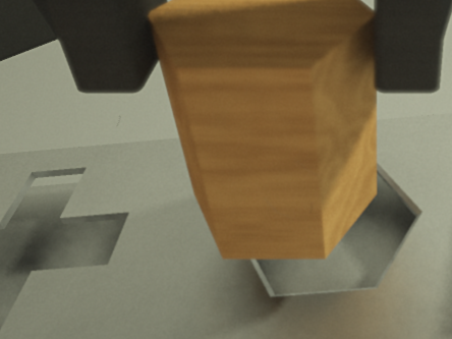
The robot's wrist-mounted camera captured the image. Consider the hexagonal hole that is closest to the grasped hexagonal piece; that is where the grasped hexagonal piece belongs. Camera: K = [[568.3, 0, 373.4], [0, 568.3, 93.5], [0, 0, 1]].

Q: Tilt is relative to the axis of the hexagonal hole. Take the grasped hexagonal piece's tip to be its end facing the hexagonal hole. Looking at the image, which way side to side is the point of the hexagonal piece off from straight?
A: Left
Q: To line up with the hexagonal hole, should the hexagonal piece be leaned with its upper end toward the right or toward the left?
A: Its upper end should be leaned toward the left.
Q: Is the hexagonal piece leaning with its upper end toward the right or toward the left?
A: Its upper end is leaning toward the right.
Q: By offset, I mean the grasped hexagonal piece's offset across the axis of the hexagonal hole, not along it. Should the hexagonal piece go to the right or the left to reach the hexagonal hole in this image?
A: The right
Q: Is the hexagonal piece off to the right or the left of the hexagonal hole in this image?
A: The left
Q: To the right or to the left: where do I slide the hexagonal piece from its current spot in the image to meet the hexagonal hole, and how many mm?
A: To the right, 7.5 mm
